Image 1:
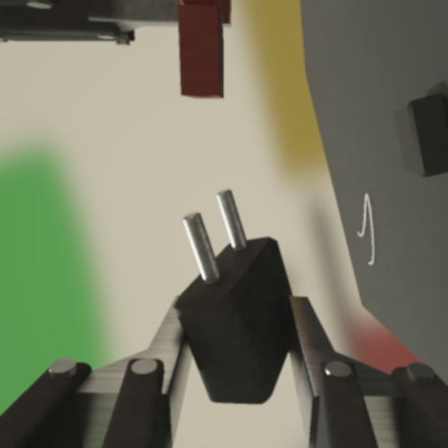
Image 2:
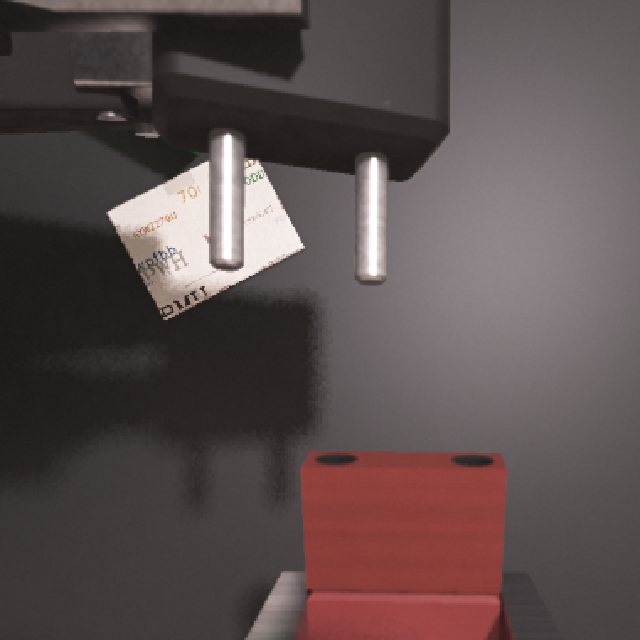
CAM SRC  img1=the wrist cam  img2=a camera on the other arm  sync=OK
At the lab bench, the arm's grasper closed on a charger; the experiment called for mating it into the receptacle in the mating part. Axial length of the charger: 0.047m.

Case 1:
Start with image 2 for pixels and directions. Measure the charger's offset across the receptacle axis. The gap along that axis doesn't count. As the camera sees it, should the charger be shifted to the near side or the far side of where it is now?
the near side
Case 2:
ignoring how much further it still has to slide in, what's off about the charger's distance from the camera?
it's too far
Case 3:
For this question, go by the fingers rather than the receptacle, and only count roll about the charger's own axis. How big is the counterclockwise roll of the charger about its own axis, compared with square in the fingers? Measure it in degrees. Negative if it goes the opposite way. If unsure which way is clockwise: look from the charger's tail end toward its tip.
+20.6
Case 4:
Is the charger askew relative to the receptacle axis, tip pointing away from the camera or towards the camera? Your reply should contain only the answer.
towards
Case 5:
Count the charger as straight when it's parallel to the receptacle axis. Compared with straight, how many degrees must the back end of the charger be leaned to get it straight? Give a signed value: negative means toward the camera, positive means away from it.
-17.0°
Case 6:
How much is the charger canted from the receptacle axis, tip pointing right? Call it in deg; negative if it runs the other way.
-1.6
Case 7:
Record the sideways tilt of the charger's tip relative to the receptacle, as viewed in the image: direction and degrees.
Left, 1.6°
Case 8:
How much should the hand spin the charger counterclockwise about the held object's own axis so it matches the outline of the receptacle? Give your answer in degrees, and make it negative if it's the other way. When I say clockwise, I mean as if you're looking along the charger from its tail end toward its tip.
-20.6
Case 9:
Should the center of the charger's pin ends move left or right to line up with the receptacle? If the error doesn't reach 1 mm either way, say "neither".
right
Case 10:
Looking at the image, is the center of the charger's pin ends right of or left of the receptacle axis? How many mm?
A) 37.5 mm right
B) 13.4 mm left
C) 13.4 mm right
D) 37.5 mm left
B
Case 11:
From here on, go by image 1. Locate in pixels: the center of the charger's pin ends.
x=208, y=201
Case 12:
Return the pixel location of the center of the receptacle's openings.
x=205, y=97
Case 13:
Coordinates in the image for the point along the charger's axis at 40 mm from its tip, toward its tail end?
x=253, y=338
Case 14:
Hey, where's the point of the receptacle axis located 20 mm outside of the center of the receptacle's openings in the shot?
x=206, y=174
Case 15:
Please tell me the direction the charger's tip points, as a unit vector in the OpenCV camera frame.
[-0.29, -0.91, -0.29]
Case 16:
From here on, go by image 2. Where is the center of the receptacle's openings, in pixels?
x=404, y=459
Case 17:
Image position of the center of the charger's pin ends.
x=301, y=275
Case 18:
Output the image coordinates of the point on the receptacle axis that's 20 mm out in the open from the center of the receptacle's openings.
x=404, y=311
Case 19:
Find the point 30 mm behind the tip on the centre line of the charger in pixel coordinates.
x=302, y=44
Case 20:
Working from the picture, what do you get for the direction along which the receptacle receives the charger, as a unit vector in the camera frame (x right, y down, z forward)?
[0.00, 0.95, 0.31]
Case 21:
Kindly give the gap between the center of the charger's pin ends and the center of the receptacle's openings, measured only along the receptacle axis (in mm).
24.5 mm
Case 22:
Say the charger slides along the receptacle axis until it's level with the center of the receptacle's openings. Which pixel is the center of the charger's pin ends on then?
x=308, y=455
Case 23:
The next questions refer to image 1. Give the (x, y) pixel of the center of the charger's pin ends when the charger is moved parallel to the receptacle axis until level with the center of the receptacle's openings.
x=206, y=95
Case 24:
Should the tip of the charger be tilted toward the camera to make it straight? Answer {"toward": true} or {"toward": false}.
{"toward": true}
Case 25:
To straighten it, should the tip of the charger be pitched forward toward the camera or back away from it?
The tip should be pitched forward toward the camera.
